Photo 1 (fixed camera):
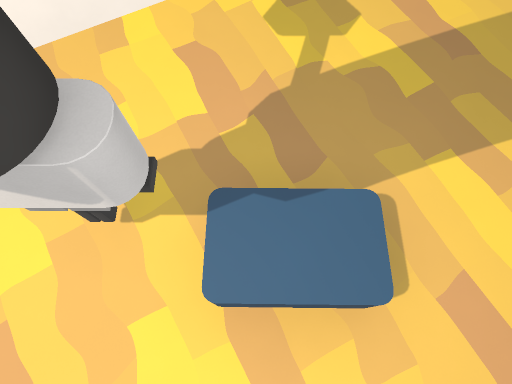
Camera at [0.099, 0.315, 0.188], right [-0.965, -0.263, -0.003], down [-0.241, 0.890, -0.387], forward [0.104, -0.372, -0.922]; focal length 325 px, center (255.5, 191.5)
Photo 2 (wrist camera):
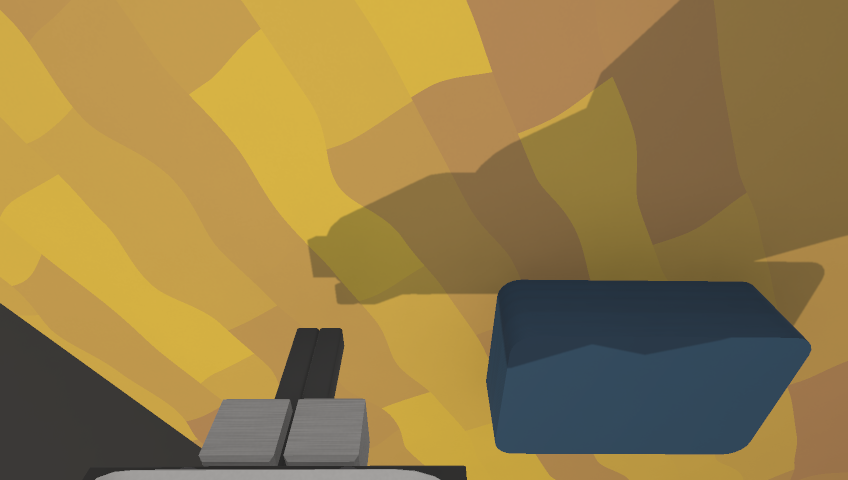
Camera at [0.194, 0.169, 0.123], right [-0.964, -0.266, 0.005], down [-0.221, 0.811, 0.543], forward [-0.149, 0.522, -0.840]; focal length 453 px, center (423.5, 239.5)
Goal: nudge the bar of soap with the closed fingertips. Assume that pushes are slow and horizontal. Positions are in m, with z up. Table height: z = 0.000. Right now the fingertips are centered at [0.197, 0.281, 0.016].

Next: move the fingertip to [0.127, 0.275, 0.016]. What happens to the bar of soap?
It slides along with almost no turn.

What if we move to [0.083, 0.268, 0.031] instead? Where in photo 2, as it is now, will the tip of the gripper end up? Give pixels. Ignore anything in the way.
[674, 410]

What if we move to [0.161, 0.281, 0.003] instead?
[428, 330]

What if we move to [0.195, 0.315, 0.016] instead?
[314, 404]
